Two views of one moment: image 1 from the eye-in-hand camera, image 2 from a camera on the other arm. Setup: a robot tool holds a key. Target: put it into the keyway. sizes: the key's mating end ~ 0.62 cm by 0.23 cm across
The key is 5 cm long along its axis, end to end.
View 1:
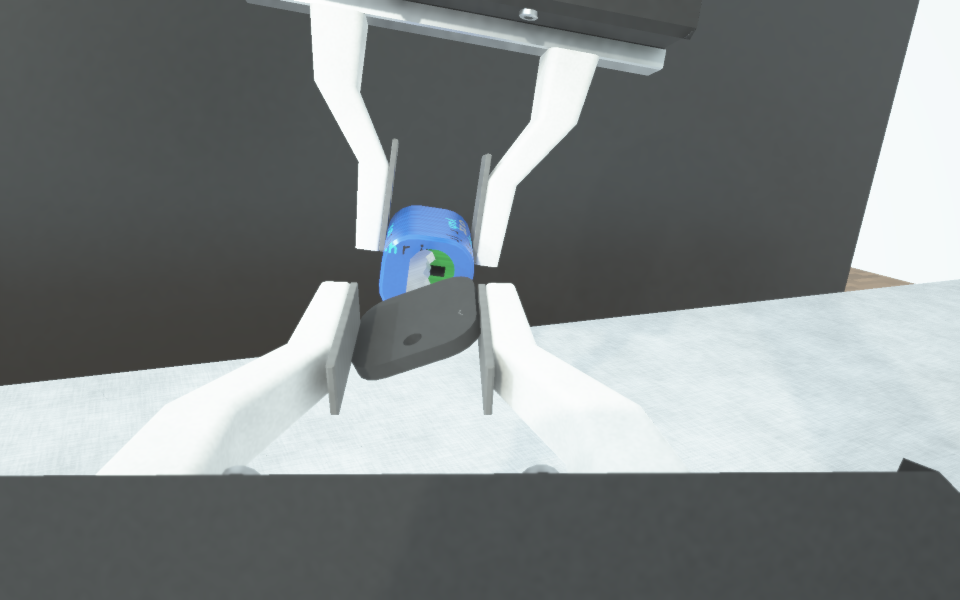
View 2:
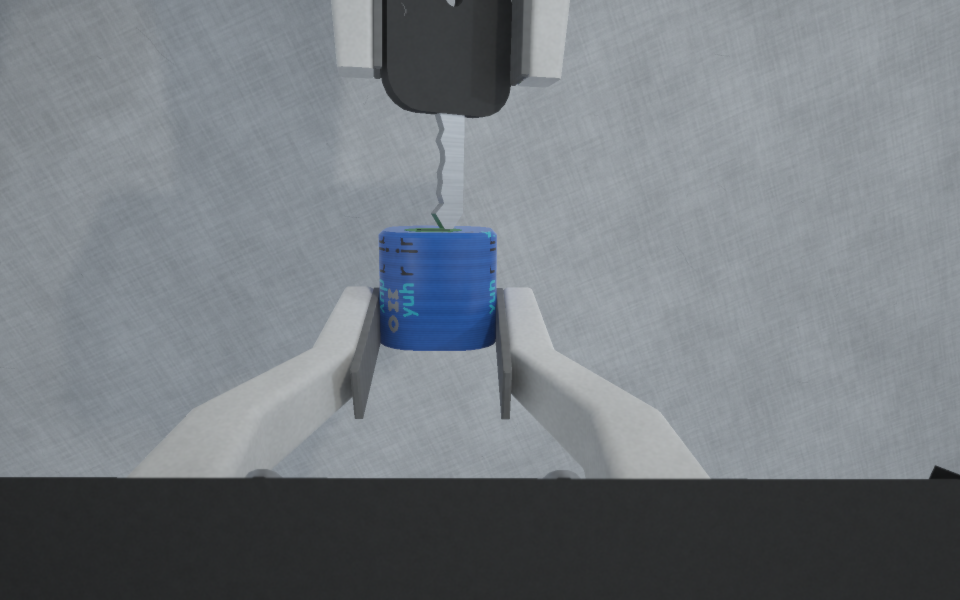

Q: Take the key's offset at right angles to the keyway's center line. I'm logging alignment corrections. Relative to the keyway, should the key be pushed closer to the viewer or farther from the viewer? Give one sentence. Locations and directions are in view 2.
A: It should be pushed farther from the viewer.
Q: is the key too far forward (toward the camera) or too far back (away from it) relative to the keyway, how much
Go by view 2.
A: too far forward, 5 mm
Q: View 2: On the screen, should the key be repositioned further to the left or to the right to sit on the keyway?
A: It should be repositioned further to the left.
